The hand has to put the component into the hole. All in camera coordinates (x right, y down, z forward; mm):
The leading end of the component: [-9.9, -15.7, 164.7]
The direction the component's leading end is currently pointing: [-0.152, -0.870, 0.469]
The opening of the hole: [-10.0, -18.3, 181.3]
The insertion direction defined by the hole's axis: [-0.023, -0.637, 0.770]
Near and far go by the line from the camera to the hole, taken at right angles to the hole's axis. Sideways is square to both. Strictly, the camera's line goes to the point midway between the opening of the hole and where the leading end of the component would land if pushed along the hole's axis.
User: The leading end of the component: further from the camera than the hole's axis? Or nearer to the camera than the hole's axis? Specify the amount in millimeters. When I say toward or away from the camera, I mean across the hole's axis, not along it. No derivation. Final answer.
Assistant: nearer, 8.5 mm
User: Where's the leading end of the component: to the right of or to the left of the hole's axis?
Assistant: left
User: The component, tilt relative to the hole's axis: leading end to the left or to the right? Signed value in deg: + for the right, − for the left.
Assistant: -9
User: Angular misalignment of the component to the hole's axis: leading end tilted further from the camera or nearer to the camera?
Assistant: nearer
